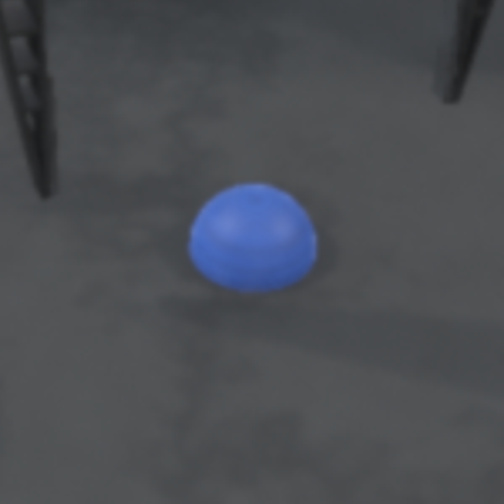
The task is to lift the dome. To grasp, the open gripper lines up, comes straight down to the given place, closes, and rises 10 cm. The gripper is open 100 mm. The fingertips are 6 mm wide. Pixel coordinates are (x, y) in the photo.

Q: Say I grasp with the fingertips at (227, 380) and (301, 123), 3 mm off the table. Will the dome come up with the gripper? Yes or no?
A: Yes
